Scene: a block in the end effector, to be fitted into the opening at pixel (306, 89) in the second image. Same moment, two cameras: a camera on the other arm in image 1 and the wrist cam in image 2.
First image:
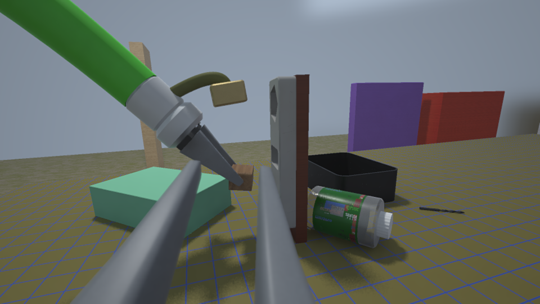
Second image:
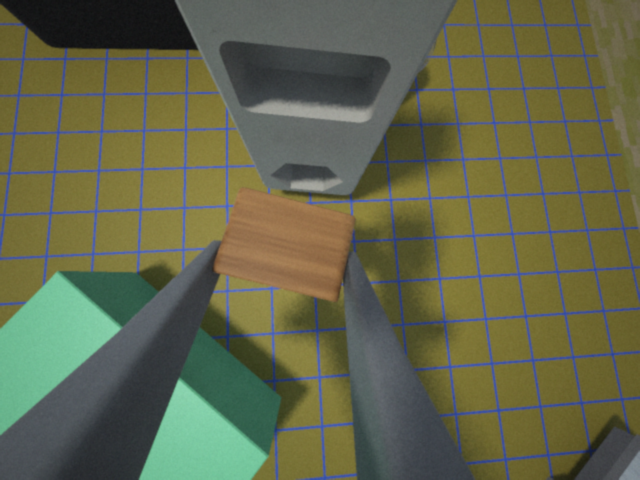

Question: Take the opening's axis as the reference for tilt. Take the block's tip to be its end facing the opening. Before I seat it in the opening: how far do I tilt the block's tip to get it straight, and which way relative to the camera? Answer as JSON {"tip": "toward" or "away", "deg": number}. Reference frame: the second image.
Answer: {"tip": "toward", "deg": 4}
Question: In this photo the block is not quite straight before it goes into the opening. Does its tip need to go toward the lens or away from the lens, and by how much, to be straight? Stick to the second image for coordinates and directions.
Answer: Toward the lens, 4°
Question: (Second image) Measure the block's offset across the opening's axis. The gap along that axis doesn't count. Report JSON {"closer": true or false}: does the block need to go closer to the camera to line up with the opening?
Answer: {"closer": true}
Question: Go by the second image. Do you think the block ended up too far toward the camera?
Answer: No
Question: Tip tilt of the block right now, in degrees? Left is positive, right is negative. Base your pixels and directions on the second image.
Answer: -10°
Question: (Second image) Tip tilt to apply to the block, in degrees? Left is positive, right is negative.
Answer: +10°
